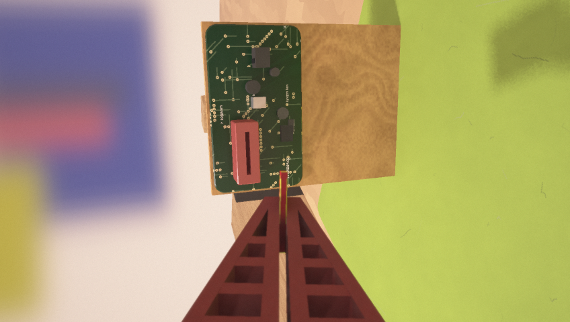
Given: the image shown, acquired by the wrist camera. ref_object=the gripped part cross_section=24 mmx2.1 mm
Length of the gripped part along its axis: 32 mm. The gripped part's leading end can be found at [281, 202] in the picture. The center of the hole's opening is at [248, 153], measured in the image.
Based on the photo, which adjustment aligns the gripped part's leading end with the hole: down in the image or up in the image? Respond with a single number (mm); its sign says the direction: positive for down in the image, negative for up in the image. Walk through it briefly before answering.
Leading end at [281, 202], hole at [248, 153]
Gap along the axis ≈ 74.5 mm
Pushed straight in, it lands at [242, 162]
Its miss has a component of 8.0 px down in the image
Scale that way ≈ 1.76 px/mm
Offset = 8.0 / 1.76 = 4.5 mm
Answer: -4.5

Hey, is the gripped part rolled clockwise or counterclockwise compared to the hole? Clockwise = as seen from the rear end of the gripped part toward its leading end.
Clockwise

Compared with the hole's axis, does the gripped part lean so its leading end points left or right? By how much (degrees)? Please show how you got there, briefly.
Leading end at [281, 202]
30 mm back along its center line: [282, 211]
If it were straight, that would be at [310, 232]
The difference has a component of 25.7 px left
At about 3.16 px/mm, that's 25.7 / 3.16 = 8.1 mm
Its rear end leans asin(8.1 / 30) = 16° that way, so its leading end points right
Answer: Right, 16°

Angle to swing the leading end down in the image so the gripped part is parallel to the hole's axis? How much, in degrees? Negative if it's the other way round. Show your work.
Leading end at [281, 202]
30 mm back along its center line: [282, 211]
If it were straight, that would be at [310, 232]
The difference has a component of 21.4 px up in the image
At about 3.13 px/mm, that's 21.4 / 3.13 = 6.8 mm
Its rear end leans asin(6.8 / 30) = 13° that way, so its leading end points down in the image
Answer: -13
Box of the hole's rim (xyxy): [245, 131, 251, 175]
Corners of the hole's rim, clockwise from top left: [245, 132], [249, 131], [251, 174], [246, 175]
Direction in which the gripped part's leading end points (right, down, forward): [-0.02, 0.03, 1.00]
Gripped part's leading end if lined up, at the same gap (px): [289, 190]
